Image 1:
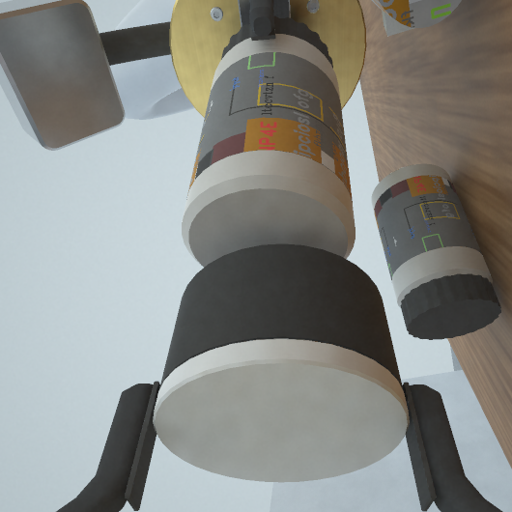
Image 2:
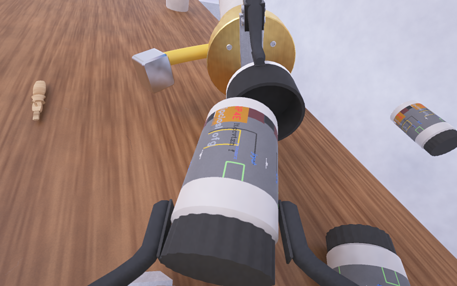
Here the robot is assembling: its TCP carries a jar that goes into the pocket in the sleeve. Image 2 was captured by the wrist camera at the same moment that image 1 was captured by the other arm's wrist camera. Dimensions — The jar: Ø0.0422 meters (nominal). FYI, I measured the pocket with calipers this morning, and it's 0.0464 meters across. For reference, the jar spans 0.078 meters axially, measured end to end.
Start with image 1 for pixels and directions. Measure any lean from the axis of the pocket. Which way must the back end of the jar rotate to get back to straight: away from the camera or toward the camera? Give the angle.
Away from the camera, 10°

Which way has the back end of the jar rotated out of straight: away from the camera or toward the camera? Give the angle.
Toward the camera, 10°

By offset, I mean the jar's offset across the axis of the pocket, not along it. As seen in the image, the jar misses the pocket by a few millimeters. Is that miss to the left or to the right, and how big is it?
To the left, 4 mm

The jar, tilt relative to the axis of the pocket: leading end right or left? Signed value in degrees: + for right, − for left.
0

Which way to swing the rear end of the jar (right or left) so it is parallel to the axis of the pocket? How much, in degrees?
0°

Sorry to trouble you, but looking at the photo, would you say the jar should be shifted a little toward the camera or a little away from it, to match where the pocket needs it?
away

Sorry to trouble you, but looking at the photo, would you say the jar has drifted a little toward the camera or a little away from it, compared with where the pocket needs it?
toward
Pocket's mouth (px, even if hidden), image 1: (282, 320)
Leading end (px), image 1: (268, 246)
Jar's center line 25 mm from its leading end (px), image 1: (271, 177)
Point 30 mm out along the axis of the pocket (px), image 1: (282, 243)
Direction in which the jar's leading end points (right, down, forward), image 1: [-0.01, 0.79, -0.61]
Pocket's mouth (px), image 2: (265, 117)
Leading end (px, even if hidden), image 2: (241, 124)
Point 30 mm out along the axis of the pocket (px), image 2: (273, 151)
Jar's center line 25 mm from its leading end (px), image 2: (236, 156)
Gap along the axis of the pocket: 10 mm
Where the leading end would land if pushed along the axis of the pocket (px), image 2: (240, 114)
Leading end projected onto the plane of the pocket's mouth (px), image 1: (267, 275)

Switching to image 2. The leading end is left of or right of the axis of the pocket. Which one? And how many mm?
Left, 15 mm
